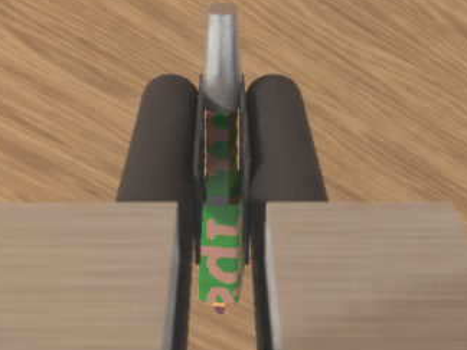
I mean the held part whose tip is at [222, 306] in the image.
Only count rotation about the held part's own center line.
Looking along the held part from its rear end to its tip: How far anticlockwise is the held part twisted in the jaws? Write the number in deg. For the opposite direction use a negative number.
-8
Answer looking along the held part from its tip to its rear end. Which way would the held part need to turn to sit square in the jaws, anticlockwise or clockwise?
clockwise
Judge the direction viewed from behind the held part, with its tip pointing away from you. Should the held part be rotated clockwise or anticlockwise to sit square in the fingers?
anticlockwise
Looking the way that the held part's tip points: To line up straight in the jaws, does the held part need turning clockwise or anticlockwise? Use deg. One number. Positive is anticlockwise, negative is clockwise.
8
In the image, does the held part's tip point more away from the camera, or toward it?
away
